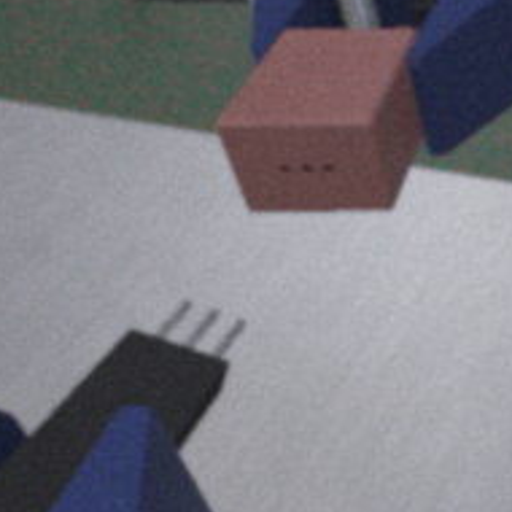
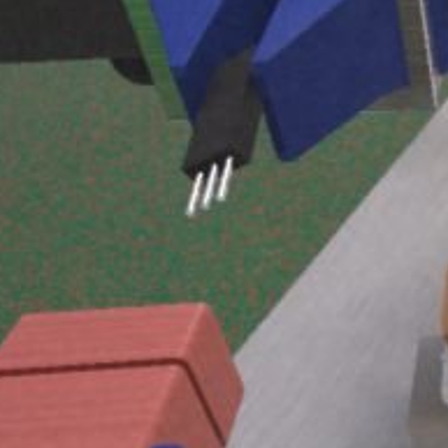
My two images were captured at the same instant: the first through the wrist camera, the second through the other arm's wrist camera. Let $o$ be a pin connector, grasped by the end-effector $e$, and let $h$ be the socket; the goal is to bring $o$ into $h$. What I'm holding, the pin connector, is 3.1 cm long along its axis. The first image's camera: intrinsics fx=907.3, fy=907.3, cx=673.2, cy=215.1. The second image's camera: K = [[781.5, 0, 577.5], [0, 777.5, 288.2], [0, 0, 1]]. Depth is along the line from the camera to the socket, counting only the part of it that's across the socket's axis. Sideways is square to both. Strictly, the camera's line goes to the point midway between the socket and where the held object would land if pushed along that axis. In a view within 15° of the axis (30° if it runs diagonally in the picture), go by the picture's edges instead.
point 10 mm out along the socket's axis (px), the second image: [170, 293]
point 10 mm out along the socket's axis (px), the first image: [277, 223]
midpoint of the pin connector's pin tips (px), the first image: [214, 313]
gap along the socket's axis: 26 mm
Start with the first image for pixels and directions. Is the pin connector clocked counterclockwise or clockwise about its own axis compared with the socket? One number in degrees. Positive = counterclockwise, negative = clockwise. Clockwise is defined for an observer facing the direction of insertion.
-25
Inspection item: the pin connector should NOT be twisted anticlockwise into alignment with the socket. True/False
False
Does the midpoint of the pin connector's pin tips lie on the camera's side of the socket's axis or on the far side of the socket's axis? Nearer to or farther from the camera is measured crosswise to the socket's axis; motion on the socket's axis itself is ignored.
camera's side
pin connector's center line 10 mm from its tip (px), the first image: [163, 377]
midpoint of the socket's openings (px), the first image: [306, 170]
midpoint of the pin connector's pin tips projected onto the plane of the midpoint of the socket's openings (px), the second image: [134, 342]
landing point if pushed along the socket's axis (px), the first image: [302, 158]
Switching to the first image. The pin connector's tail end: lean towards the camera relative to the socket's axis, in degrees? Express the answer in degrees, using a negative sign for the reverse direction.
10
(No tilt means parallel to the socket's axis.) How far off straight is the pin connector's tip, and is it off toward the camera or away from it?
10°, away from the camera
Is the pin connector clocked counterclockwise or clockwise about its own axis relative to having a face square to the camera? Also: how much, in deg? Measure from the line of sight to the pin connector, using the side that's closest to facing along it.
counterclockwise, 18°
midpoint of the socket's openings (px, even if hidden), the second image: [139, 354]
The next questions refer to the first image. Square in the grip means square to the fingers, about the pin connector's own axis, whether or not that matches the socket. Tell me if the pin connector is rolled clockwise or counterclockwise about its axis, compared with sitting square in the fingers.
clockwise
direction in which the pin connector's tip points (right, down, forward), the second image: [0.11, 0.78, -0.62]
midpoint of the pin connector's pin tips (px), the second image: [205, 206]
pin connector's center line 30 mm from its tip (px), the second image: [242, 66]
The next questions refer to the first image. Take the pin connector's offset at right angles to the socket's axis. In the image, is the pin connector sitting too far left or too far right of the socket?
Left
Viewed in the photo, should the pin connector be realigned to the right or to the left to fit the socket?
Right
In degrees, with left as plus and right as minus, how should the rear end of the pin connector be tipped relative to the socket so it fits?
-6°
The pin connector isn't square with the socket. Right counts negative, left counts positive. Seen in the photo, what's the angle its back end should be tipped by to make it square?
-6°
